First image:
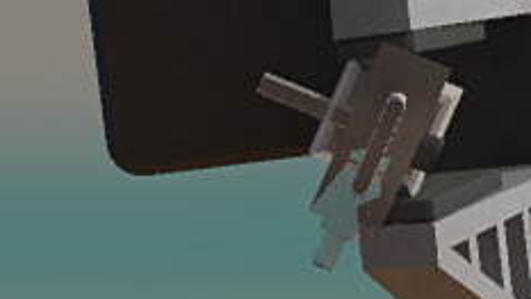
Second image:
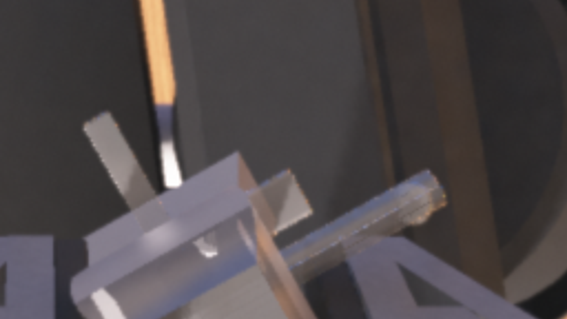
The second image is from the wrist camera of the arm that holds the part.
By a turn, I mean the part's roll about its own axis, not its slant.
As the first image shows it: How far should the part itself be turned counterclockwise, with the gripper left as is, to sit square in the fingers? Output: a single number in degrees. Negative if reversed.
30
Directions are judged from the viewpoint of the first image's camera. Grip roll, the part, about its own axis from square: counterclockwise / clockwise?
clockwise
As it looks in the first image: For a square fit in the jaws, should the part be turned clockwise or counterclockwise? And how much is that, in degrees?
counterclockwise, 30°
